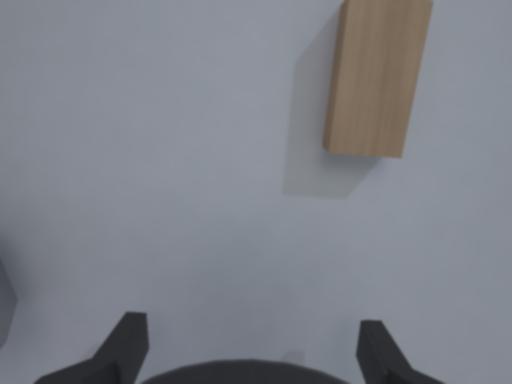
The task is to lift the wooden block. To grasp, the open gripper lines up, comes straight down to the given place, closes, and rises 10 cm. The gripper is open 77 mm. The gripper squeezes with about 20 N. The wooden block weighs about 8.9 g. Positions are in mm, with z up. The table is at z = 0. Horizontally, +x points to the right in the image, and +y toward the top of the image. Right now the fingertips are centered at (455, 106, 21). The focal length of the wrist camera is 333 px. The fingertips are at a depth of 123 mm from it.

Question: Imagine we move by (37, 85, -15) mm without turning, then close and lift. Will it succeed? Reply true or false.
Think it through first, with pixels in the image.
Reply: Open fingertips: (248, 90) and (478, 97)
Their height above the table: 6 mm
Way in: clear.
The fingers overlap it by 7 mm from their tips.
Width at the pads: 24 mm
Once gripped, the pads press on it head-on.
Weight: about 8.9 g
Center of mass: (371, 82), 4 mm horizontally from the middle of where it's gripped
The pads can hold that.
Answer: true
